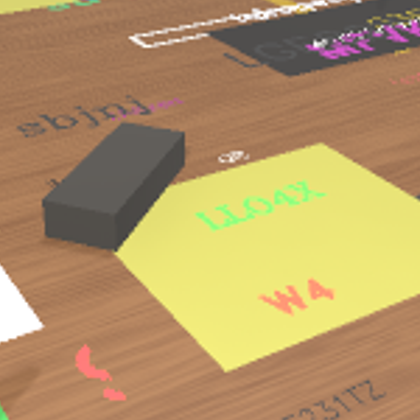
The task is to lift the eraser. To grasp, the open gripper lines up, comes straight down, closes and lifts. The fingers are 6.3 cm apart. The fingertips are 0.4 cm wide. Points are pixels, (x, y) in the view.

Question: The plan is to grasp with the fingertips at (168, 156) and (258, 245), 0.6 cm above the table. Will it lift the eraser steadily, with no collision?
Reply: No
